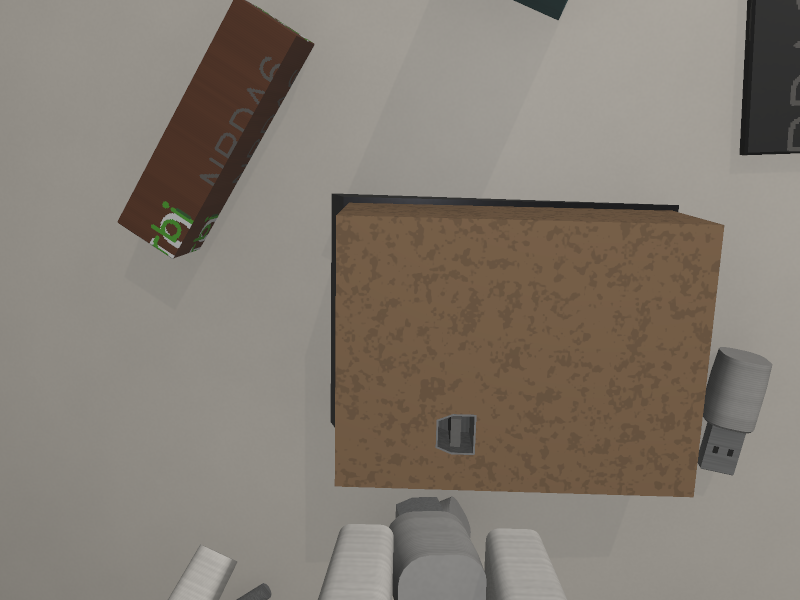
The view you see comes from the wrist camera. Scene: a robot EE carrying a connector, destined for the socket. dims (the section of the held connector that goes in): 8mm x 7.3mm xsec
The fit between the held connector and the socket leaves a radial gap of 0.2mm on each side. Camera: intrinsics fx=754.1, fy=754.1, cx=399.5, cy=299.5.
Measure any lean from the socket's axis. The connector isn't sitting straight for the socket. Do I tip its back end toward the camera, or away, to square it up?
Away
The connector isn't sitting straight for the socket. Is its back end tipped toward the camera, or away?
Toward
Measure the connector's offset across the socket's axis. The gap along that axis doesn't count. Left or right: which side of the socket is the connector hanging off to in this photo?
left
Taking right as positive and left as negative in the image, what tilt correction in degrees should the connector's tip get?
8°
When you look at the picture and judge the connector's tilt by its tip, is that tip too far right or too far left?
The tip is too far left.
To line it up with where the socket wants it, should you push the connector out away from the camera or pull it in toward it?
Pull in
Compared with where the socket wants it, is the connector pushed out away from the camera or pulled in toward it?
Pushed out
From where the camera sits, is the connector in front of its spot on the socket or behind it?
behind
